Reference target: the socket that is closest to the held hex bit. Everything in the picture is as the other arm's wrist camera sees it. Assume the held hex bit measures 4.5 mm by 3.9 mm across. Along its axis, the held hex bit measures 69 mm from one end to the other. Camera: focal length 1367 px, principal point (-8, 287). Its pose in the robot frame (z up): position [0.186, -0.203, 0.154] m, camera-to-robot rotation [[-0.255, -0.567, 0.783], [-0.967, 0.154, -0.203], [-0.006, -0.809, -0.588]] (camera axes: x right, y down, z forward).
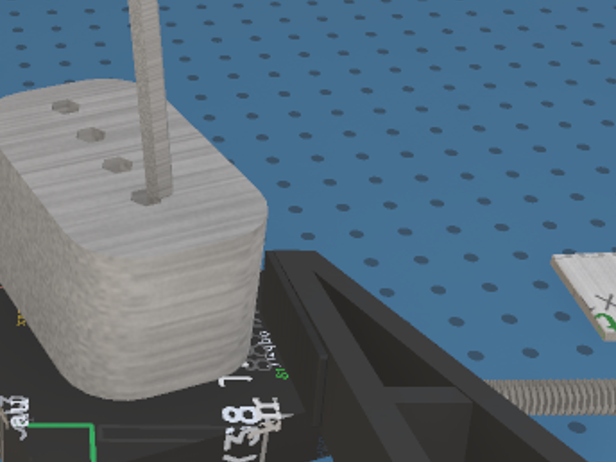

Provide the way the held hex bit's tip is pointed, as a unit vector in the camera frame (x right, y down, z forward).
[0.15, 0.78, 0.61]

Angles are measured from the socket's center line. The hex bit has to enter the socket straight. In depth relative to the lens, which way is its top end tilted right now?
Toward the lens

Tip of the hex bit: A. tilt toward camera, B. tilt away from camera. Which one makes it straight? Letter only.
A

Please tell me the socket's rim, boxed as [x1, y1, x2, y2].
[130, 188, 161, 206]

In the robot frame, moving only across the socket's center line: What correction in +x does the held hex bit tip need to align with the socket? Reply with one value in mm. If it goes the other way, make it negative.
-0.1

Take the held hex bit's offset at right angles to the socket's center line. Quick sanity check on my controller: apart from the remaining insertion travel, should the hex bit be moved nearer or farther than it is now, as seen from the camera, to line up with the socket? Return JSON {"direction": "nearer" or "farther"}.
{"direction": "nearer"}

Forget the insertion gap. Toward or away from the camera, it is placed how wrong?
Too far away from the camera

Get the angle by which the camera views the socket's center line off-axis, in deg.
58

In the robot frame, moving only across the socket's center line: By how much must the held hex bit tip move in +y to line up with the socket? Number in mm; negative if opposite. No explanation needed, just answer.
2.3

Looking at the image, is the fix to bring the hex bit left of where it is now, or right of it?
The fix is to bring it left.

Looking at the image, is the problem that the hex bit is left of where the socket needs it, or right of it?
It's right of it.

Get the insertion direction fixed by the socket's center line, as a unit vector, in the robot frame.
[0.00, 0.00, -1.00]

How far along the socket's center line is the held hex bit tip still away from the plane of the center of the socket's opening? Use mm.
0.4 mm

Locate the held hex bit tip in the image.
(160, 192)

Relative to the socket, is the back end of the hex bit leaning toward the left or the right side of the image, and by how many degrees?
Toward the left side, 8 degrees

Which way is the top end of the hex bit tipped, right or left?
It's tipped left.

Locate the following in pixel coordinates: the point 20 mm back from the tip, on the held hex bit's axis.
(150, 78)

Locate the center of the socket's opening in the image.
(146, 197)

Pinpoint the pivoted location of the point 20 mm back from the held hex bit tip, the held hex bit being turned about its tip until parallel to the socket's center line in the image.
(169, 75)

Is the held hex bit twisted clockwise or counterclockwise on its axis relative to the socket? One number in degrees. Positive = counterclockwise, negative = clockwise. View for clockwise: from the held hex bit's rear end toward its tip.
0

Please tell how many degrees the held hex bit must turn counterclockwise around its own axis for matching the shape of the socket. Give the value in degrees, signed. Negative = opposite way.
0
